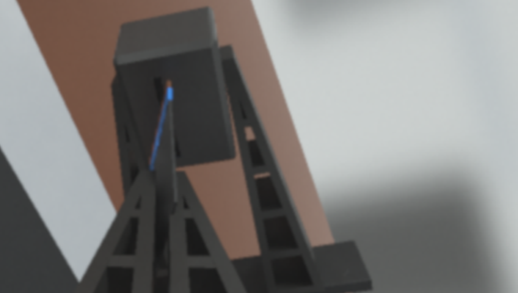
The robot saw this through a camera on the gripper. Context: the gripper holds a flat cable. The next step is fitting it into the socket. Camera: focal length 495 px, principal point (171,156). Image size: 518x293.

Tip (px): (159,121)
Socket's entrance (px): (167,120)
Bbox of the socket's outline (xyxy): [152, 77, 180, 157]
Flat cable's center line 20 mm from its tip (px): (160,163)
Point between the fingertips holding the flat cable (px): (162,194)
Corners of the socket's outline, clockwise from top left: (152,78), (160,77), (180,156), (173,157)
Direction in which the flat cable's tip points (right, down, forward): [-0.03, -0.61, 0.79]
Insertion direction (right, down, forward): [0.01, -0.62, 0.78]

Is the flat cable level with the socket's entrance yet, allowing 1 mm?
Yes
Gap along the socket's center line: 0.5 mm
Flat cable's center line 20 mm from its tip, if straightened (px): (157,164)

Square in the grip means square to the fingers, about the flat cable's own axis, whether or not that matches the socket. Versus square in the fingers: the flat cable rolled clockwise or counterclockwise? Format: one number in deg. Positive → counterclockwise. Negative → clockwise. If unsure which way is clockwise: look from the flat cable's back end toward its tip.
-10.2

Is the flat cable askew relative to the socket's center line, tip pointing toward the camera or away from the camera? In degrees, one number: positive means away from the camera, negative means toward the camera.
0.9

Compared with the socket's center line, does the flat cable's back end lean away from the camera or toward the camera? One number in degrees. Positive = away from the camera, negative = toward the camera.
-0.9

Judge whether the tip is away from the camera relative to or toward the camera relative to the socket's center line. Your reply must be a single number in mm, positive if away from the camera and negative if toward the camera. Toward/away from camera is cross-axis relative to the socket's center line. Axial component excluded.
0.4

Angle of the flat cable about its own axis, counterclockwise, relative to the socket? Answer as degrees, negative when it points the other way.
-23.5
